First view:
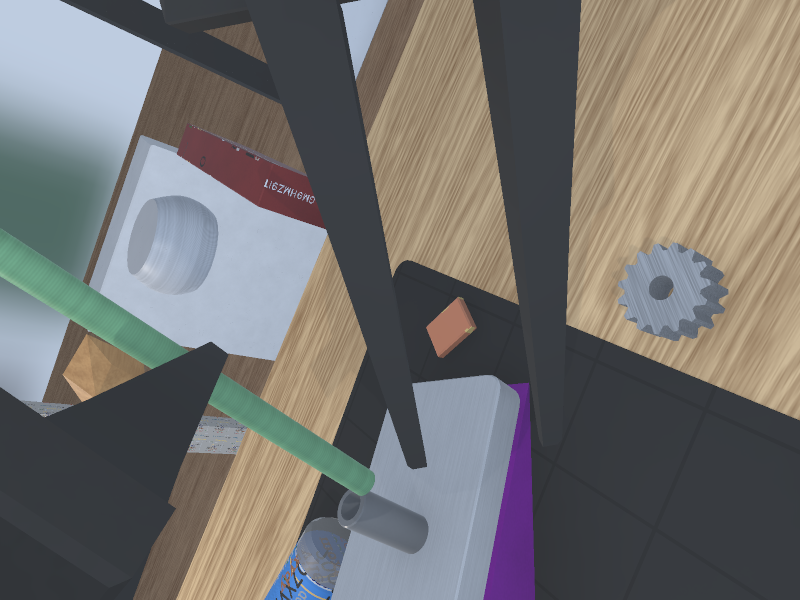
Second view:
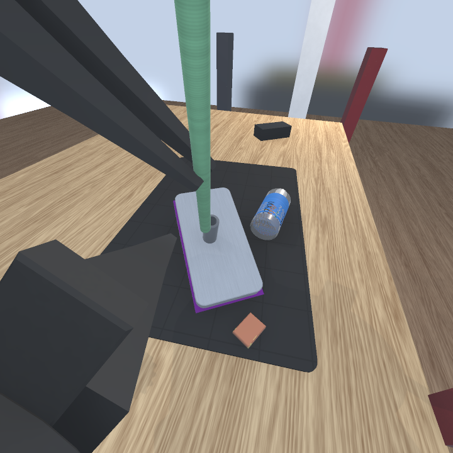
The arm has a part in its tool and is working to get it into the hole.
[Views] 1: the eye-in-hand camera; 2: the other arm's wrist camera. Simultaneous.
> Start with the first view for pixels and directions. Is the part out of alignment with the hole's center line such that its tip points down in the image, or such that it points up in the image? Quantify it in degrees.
down, 5°
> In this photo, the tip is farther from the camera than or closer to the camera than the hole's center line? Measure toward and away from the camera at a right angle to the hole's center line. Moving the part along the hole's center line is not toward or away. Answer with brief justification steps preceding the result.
The first view: tip at (365, 482), hole at (350, 506)
The second view: tip at (205, 228), hole at (211, 220)
Let g be the gap along the axis, d the offset away from the first view's camera, and s the offset downward in the first view
s ≈ -7.8 mm
In the first view it looks -1.4 mm out along the axis: 0.8 g + 0.6 d + 0.01 s = -1.4
In the second view it looks -4.0 mm across the axis (right is positive): 0.99 d - 0.13 s = -4.0
Solving: g = 2.1 mm, d = -5.1 mm
Final answer: closer
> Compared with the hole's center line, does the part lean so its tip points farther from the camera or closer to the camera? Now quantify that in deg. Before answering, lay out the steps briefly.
If it were straight, the part would be seen about 53° from end-on
It's seen about 50° from end-on
Its back end leans 53 - 50 = 3° closer to the camera, so its tip points farther from the camera
Final answer: farther, 3°
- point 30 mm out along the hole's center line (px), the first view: (271, 471)
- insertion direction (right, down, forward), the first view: [0.70, 0.50, 0.51]
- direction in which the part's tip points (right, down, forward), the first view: [0.63, 0.58, 0.53]
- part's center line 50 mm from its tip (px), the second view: (203, 190)
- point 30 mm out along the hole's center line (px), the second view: (213, 197)
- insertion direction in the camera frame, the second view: [-0.11, 0.48, 0.87]
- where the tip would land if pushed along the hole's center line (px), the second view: (205, 229)
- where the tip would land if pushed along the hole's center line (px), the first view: (370, 485)
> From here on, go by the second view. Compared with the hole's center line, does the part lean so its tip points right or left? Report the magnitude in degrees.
right, 2°
